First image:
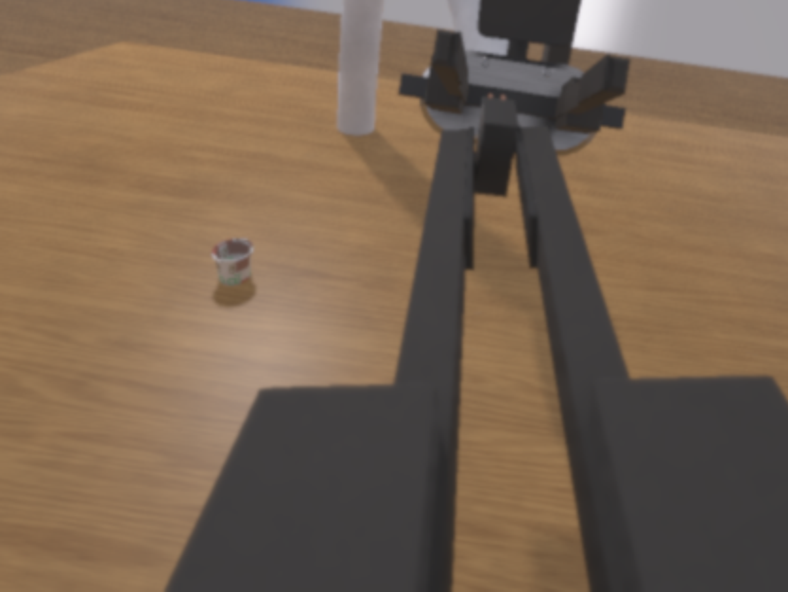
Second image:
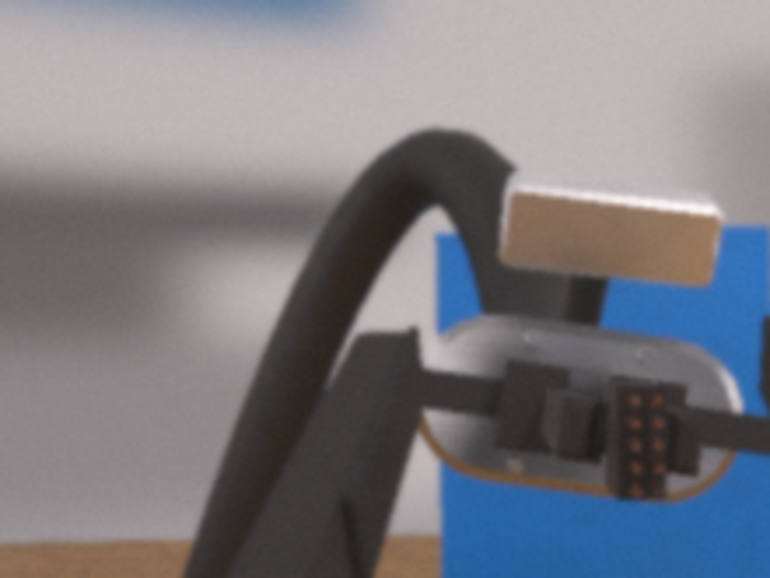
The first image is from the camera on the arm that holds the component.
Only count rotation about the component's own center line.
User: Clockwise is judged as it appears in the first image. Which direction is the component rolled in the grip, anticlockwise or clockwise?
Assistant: clockwise
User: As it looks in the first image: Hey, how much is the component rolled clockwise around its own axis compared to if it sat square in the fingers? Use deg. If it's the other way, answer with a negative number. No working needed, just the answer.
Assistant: 9.4
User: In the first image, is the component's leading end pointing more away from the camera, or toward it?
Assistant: away
